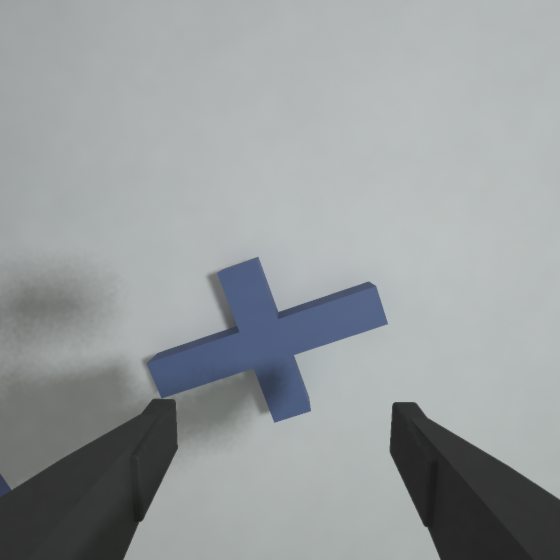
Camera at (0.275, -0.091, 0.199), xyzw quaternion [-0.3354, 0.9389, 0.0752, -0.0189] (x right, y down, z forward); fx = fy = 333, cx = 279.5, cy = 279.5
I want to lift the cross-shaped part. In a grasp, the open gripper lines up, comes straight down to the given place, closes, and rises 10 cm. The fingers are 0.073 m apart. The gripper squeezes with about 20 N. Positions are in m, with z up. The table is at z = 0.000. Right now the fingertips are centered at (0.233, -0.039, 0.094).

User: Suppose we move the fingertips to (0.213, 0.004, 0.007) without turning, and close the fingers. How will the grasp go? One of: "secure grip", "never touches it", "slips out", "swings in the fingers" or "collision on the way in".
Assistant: secure grip

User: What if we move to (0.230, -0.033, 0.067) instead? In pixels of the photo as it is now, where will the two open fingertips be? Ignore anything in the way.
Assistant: (196, 401) and (367, 403)

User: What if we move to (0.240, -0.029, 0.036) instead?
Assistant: (192, 364) and (333, 366)

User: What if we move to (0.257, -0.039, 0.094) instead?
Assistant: (121, 383) and (337, 385)

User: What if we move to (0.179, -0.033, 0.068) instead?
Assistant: (288, 470) and (456, 473)

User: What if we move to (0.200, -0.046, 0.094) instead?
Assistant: (266, 466) and (476, 469)

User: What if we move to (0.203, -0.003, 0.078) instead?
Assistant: (197, 507) and (374, 510)

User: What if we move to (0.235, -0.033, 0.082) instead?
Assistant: (175, 412) and (366, 415)

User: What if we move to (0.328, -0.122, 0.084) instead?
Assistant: (103, 44) and (332, 44)
